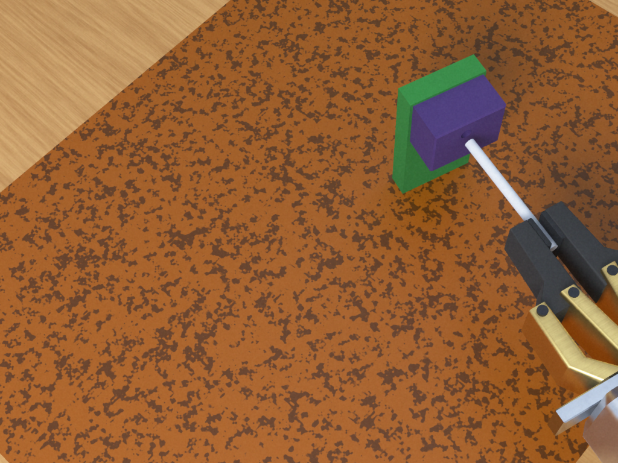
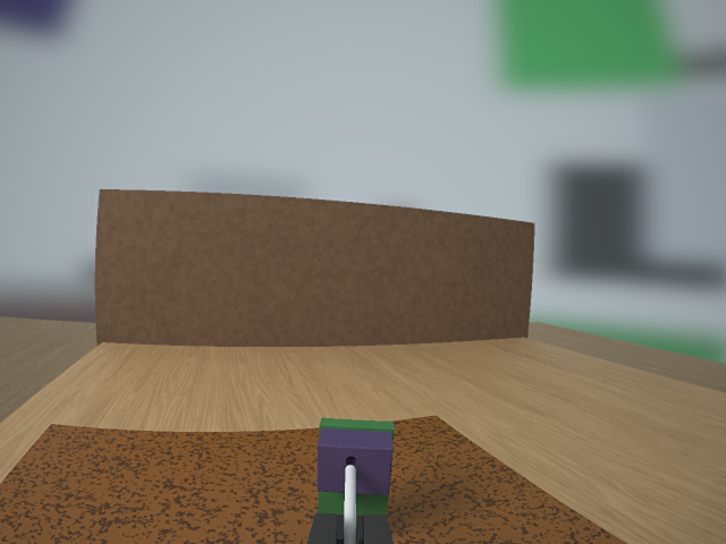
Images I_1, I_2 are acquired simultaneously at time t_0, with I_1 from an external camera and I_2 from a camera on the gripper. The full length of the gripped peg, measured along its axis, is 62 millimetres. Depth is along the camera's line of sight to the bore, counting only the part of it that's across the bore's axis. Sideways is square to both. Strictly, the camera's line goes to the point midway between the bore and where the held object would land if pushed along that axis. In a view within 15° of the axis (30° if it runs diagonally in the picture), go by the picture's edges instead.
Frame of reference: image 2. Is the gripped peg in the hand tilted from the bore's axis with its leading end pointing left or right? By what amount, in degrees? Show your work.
Leading end at [350, 469]
50 mm back along its center line: [350, 532]
If it were straight, that would be at [344, 532]
The difference has a component of 5.4 px right
At about 2.69 px/mm, that's 5.4 / 2.69 = 2.0 mm
Its tail end leans asin(2.0 / 50) = 2° that way, so its leading end points left
Final answer: 2° left
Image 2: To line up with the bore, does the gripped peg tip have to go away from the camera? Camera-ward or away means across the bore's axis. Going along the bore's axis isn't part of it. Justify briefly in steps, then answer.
Image 2: leading end at [350, 469], bore at [351, 461]
Image 1: leading end at [469, 142], bore at [466, 133]
Let g be the gap along the axis, d the offset away from image 2's camera, and s the offset to the right in image 2
s ≈ 0.1 mm
In image 2 it looks 4.0 mm out along the axis: 0.49 g + 0.87 d = 4.0
In image 1 it looks 4.1 mm out along the axis: 0.9 g + 0.39 d + 0.19 s = 4.1
Solving: g = 3.4 mm, d = 2.7 mm
Final answer: no
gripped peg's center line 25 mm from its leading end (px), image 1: [501, 183]
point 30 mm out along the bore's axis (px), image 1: [502, 184]
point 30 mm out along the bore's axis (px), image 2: [347, 494]
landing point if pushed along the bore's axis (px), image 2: [350, 465]
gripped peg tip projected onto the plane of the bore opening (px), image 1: [465, 137]
